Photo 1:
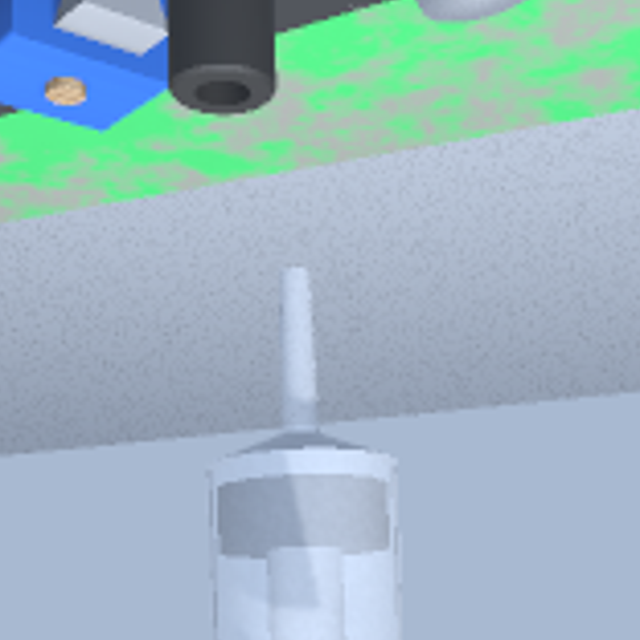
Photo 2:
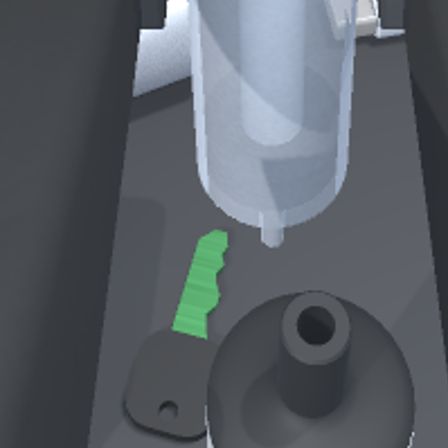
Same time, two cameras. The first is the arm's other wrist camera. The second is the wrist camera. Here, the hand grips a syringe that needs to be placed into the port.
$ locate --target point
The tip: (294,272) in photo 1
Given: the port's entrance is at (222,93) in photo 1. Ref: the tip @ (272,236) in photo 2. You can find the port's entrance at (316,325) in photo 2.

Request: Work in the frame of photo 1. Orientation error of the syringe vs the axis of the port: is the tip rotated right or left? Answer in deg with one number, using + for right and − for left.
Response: -1
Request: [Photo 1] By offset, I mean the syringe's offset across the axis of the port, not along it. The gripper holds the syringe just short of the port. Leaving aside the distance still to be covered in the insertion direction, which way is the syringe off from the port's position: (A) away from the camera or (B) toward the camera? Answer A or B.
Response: A
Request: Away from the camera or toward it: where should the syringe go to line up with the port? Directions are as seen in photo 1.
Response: Toward it
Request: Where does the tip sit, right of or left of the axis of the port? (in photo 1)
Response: Right
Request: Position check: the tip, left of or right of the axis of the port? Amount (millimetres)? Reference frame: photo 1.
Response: Right, 6.3 mm
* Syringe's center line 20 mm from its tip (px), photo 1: (302,482)
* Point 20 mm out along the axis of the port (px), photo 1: (227,311)
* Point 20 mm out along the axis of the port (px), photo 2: (321,248)
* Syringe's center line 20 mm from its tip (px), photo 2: (272,148)
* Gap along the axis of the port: 15.3 mm
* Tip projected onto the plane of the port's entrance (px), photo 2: (270,294)
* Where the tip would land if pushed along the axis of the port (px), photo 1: (290,111)
